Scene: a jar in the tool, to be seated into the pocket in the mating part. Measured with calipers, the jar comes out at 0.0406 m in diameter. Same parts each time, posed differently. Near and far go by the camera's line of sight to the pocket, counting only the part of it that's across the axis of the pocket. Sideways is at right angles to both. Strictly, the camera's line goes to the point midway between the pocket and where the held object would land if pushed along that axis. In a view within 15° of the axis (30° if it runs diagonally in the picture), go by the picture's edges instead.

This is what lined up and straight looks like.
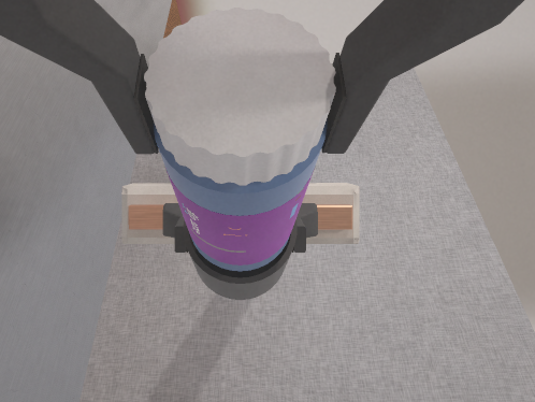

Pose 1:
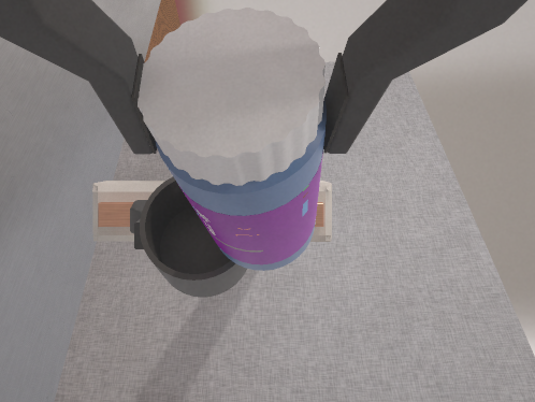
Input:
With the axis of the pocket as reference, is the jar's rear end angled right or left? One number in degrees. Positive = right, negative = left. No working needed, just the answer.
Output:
-8
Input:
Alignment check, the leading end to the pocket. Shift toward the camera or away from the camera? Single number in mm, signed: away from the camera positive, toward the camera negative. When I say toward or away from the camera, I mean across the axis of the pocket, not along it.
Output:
2.7
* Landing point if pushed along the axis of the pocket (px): (262, 222)
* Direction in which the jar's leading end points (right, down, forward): [0.15, 0.47, 0.87]
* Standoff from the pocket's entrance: 3.5 mm

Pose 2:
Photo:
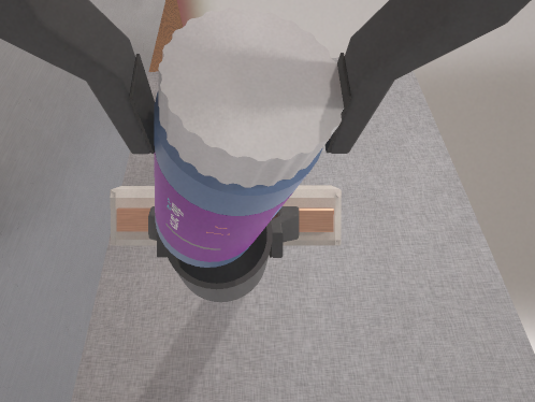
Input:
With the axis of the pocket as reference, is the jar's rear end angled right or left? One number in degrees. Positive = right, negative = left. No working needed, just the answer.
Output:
11
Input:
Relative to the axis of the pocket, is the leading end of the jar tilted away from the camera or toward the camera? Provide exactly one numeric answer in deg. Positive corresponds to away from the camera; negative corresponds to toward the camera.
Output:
2
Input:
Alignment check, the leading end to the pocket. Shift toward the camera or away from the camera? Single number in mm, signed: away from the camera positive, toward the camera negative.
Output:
-2.8
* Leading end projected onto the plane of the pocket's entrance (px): (209, 228)
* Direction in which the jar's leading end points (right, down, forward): [-0.17, 0.45, 0.87]
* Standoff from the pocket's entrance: 14.4 mm

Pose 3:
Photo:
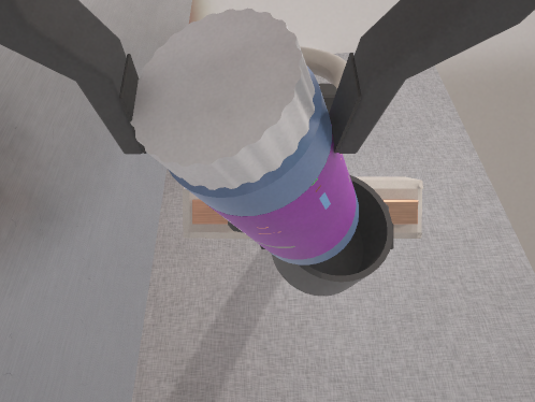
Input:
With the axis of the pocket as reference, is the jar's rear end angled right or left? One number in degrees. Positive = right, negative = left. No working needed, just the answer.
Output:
-18
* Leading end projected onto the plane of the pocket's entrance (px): (302, 220)
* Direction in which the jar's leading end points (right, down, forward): [0.38, 0.42, 0.82]
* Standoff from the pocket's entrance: 8.4 mm

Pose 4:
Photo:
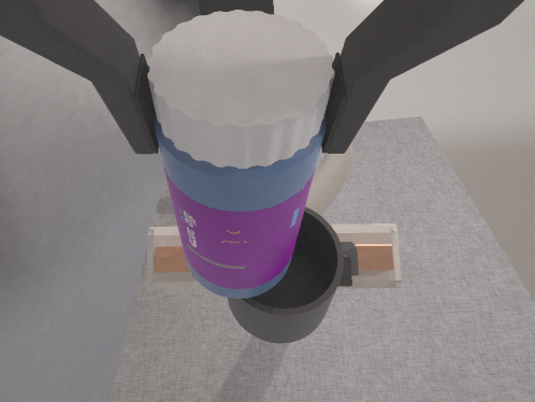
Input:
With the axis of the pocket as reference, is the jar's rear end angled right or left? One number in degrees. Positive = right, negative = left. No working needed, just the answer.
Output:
3
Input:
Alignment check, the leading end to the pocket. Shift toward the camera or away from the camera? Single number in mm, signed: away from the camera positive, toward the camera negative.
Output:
-0.7
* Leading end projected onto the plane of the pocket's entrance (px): (238, 249)
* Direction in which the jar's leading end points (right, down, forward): [0.00, 0.62, 0.78]
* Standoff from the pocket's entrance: 2.2 mm

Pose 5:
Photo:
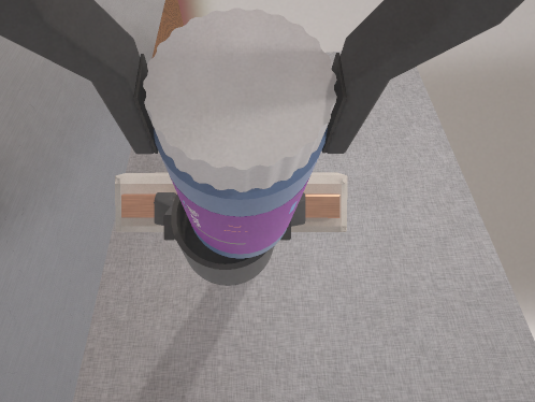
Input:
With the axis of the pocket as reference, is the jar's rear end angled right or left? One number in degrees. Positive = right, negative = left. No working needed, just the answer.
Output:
0
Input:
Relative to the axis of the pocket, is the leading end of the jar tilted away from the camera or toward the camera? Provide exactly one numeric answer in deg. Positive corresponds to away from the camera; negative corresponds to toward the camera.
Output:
3
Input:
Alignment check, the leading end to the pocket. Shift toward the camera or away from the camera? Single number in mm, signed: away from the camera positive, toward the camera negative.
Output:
0.9
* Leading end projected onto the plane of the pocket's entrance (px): (239, 215)
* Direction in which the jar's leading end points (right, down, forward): [0.01, 0.41, 0.91]
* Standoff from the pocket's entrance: 8.4 mm

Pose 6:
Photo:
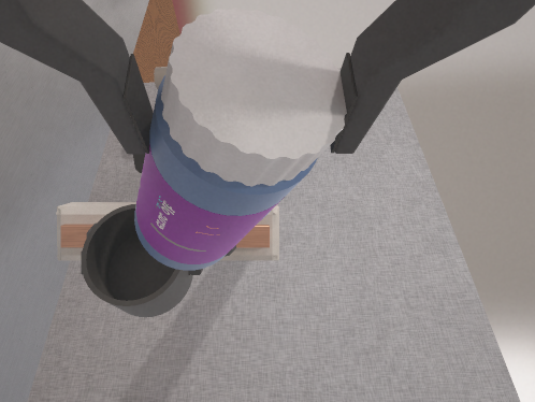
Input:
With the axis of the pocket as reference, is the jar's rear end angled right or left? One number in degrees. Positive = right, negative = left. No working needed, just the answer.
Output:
14
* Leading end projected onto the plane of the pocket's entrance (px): (194, 240)
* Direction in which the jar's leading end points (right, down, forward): [-0.28, 0.46, 0.84]
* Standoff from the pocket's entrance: 28.6 mm

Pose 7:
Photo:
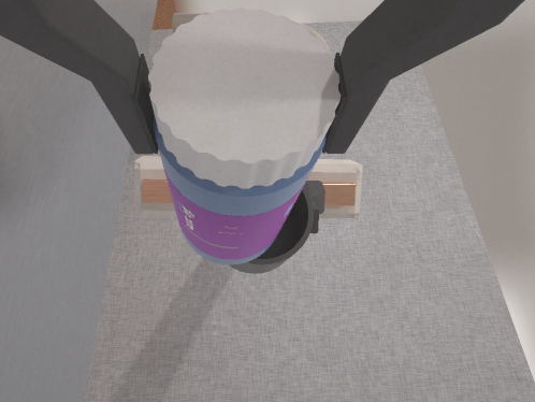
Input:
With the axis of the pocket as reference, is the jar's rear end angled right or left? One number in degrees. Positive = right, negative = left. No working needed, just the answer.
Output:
1
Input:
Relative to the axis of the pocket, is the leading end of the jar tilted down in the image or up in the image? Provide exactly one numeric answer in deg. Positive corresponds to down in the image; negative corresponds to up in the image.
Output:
5
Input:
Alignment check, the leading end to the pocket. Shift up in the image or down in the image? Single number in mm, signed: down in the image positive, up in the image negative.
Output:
-5.3
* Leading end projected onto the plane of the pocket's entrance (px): (229, 221)
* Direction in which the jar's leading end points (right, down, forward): [-0.05, 0.44, 0.90]
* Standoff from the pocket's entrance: 13.3 mm
